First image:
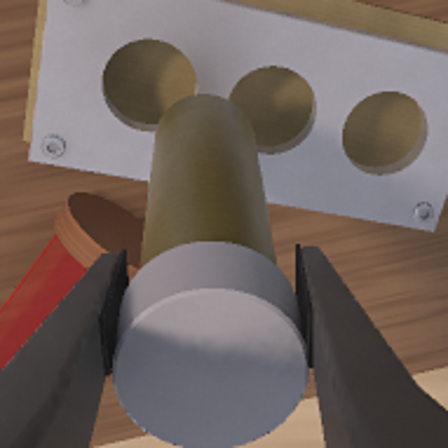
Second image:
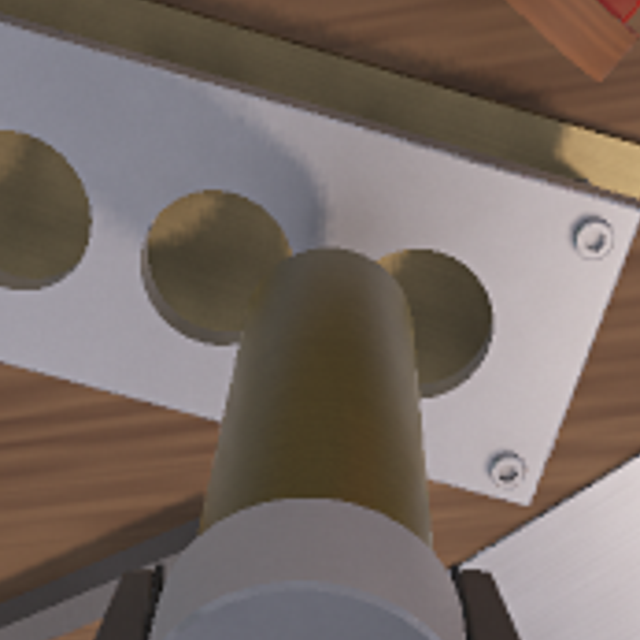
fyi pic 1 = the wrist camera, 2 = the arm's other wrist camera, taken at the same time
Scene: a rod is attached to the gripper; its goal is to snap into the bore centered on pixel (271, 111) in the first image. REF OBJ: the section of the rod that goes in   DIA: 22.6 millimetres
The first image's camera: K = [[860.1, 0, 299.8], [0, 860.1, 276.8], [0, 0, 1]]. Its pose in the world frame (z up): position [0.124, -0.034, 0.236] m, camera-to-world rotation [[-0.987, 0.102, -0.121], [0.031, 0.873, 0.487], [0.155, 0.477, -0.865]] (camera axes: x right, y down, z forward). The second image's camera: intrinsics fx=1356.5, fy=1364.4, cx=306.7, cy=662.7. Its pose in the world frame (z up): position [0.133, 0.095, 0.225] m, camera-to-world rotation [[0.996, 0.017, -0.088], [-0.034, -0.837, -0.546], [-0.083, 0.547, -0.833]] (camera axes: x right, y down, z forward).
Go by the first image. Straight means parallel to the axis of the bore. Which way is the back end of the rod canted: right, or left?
It's canted left.

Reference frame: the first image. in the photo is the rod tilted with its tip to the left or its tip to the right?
right

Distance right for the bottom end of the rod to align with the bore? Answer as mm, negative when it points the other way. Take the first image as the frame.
17

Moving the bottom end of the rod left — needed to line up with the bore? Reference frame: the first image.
No

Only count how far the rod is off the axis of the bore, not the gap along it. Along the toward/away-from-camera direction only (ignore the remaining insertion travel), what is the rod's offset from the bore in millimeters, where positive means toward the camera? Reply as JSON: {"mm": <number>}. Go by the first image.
{"mm": 5}

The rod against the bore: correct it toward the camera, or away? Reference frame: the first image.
away
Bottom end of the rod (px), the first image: (205, 142)
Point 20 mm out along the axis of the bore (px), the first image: (282, 138)
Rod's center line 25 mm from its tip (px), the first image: (206, 186)
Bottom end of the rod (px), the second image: (328, 332)
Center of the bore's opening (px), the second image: (217, 270)
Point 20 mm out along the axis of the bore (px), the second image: (196, 315)
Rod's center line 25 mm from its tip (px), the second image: (323, 405)
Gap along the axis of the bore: 23 mm
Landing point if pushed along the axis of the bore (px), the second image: (339, 279)
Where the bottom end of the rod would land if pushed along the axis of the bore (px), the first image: (199, 111)
